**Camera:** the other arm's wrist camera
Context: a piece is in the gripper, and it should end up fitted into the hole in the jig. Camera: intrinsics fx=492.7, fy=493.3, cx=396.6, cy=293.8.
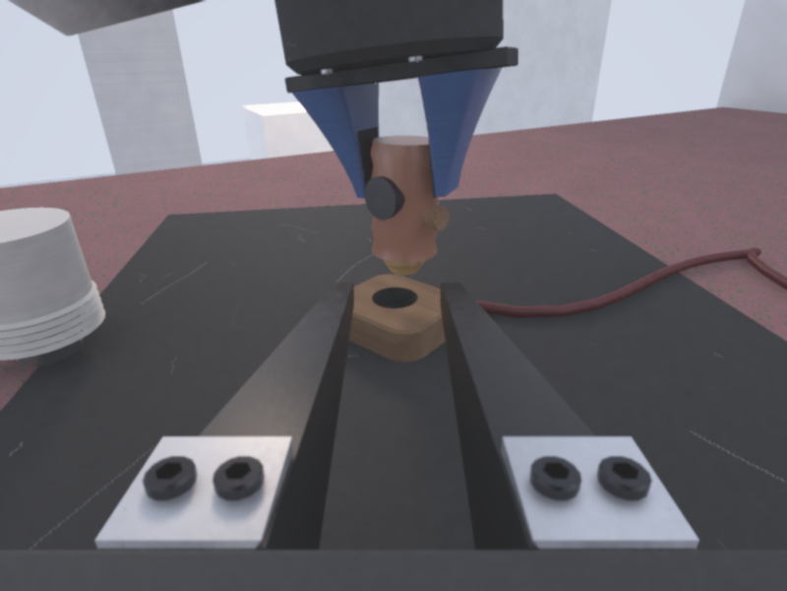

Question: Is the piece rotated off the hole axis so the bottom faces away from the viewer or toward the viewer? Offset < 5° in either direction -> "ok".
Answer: ok
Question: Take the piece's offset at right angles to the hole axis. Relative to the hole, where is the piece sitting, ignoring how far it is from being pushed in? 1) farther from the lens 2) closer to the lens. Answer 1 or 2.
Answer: 1
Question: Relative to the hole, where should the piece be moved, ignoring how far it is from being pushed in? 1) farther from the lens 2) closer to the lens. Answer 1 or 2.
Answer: 2
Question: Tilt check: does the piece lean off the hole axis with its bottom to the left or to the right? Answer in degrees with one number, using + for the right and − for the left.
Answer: -1
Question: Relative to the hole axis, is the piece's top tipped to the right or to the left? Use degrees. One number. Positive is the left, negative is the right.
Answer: -1
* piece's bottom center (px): [403, 270]
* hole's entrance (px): [394, 297]
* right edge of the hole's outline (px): [417, 297]
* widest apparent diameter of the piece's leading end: 26 px
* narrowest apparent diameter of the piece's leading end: 10 px
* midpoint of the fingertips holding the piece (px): [407, 193]
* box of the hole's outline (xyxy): [371, 287, 417, 308]
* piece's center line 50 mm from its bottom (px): [406, 156]
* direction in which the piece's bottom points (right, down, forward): [-0.01, 0.90, 0.43]
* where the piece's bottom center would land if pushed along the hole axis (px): [404, 294]
